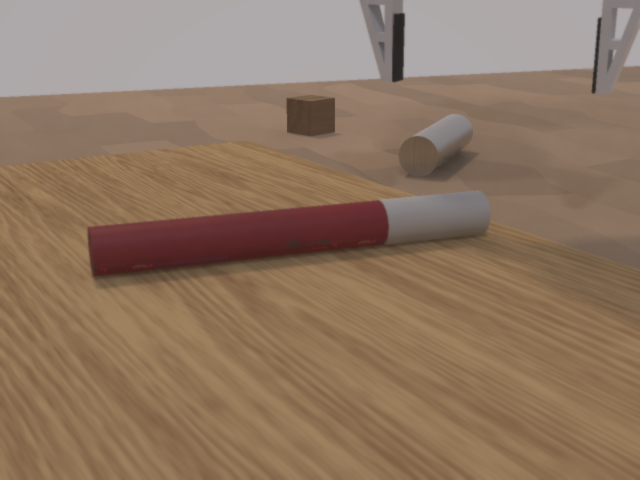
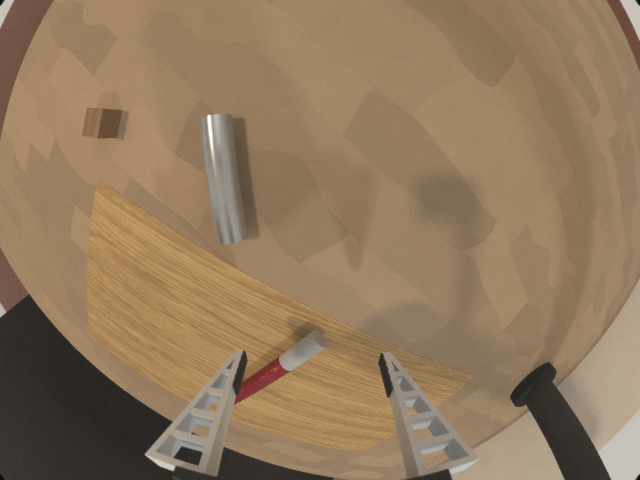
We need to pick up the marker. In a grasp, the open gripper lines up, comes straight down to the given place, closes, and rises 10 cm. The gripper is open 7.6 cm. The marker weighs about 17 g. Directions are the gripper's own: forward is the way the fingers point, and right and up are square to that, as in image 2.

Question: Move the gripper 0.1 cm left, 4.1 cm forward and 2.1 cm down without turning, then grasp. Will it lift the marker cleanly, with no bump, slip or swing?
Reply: No

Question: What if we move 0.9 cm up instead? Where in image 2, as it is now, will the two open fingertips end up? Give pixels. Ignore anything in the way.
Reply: (244, 345) and (381, 347)

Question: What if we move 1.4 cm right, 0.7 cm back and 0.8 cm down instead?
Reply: (270, 375) and (402, 372)

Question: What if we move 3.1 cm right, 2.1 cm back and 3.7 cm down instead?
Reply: (300, 420) and (419, 411)

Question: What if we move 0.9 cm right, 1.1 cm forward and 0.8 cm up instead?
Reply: (263, 334) and (391, 335)

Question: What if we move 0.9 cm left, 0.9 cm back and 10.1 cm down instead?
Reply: (255, 438) and (347, 441)

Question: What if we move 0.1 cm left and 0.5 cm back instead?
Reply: (243, 360) and (378, 363)
